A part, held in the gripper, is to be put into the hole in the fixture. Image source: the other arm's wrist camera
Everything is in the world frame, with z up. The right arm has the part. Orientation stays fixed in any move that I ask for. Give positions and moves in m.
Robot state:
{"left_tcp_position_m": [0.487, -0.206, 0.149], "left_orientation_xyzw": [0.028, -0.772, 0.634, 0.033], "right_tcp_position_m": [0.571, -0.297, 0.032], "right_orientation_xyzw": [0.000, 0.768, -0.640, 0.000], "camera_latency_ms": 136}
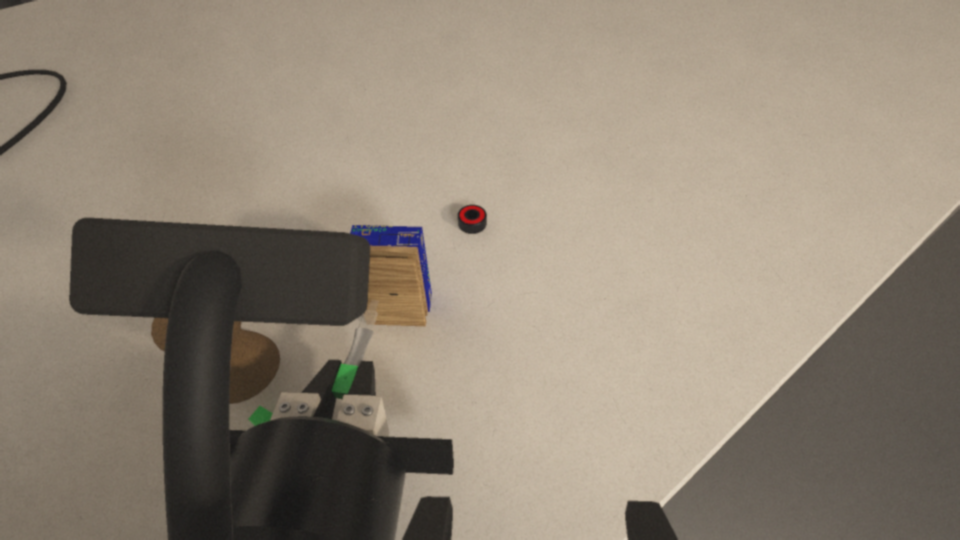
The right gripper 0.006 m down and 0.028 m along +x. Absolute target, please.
[0.599, -0.297, 0.026]
